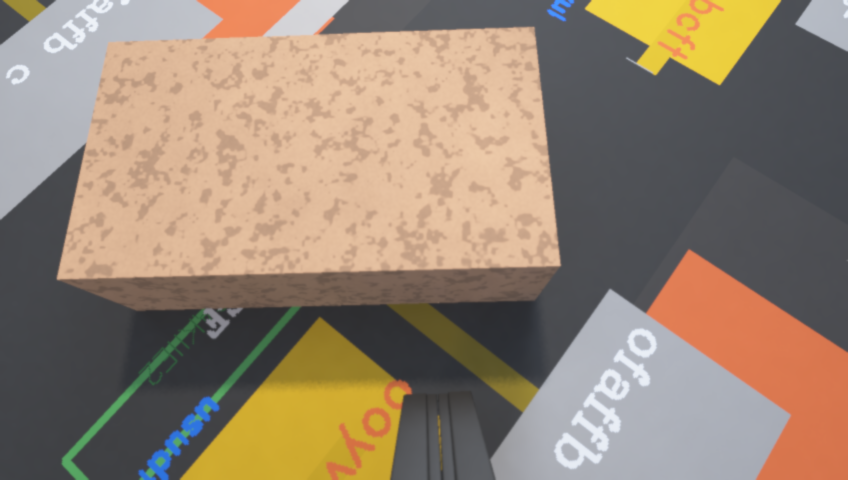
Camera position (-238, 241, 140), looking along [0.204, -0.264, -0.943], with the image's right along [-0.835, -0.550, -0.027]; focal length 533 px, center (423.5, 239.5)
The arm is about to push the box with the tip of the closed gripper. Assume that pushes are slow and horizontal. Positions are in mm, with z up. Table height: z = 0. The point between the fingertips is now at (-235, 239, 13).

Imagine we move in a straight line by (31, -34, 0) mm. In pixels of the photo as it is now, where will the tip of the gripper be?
(408, 225)

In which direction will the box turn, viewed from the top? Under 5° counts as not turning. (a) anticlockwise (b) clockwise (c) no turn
a
